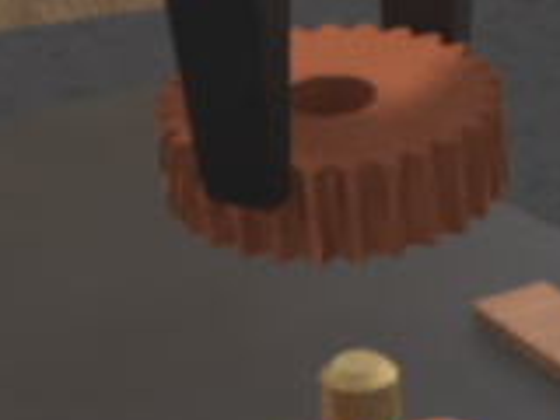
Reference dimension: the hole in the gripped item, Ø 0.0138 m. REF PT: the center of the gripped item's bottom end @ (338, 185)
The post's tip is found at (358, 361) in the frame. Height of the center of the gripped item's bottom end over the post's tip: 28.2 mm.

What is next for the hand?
Tilt the gripped item's top 2.9 deg away from the camera, pivoting on its lower end. Move the gripped item 1.0 mm right. Then guide it straight on.
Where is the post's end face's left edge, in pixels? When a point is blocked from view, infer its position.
(333, 363)
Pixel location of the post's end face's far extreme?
(357, 350)
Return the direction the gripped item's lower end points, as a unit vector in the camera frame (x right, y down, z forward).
[0.00, 0.81, 0.59]
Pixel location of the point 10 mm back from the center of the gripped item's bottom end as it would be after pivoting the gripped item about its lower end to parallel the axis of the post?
(333, 120)
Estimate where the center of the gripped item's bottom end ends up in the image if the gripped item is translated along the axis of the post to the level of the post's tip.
(351, 360)
